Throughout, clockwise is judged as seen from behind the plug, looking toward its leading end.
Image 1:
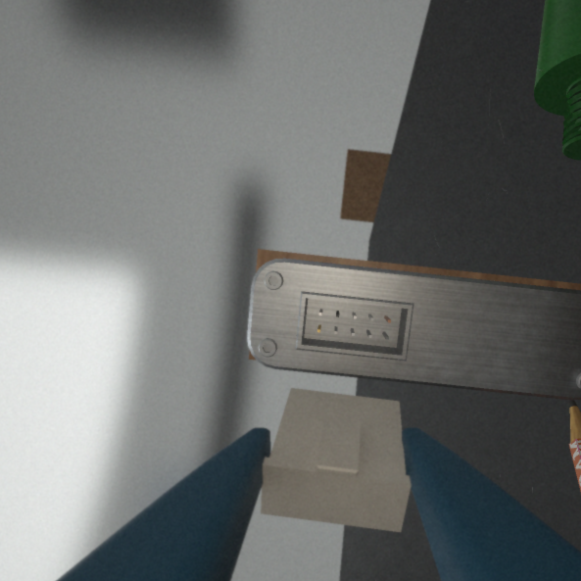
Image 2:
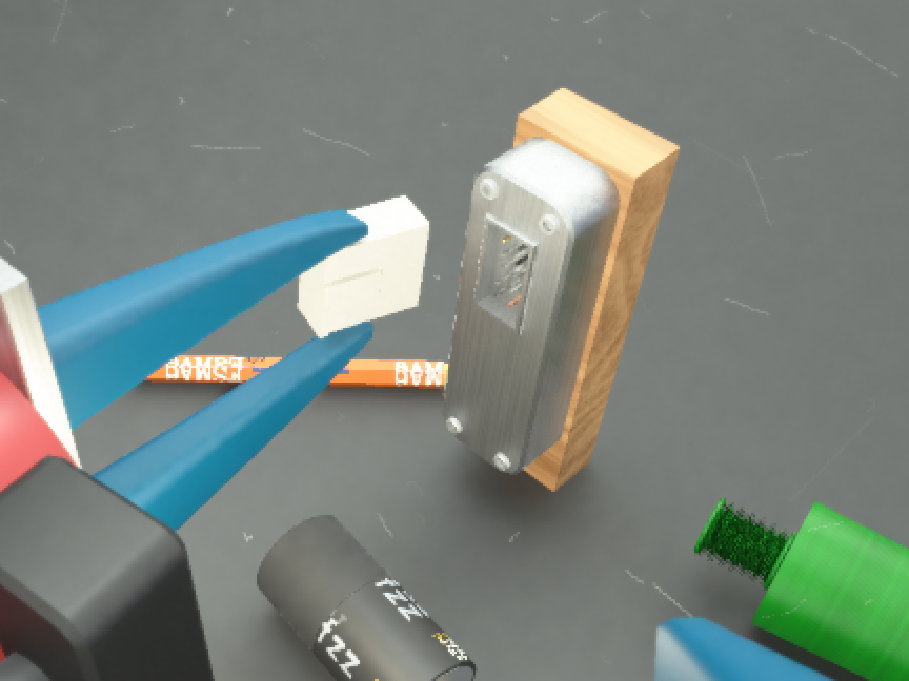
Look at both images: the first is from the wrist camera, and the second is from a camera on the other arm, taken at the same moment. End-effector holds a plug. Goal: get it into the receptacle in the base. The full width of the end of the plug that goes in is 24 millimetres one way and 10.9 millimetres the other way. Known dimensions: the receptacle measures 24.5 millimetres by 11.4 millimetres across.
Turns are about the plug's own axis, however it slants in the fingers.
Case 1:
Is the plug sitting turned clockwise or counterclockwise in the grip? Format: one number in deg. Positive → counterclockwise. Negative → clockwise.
-6
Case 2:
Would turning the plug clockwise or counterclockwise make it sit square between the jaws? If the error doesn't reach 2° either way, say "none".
Counterclockwise
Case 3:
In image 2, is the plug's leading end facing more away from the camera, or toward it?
Away
